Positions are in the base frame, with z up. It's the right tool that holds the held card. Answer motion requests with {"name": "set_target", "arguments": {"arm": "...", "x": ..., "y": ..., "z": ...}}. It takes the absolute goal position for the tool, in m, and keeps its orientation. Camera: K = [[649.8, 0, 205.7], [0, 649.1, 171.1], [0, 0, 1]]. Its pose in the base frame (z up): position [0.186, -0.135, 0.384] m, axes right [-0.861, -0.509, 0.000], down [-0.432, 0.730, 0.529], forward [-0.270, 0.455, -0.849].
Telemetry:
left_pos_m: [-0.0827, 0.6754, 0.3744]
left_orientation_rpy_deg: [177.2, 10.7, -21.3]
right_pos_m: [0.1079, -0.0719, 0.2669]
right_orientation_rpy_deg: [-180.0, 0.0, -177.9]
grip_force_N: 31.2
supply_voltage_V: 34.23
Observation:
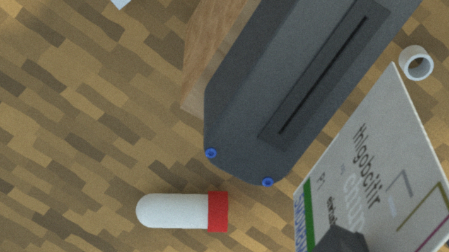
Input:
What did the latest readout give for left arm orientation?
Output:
[177.2, 10.7, -21.3]
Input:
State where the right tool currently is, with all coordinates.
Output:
[0.1079, -0.0719, 0.2669]
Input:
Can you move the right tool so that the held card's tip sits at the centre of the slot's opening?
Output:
{"name": "set_target", "arguments": {"arm": "right", "x": 0.1079, "y": -0.0718, "z": 0.2255}}
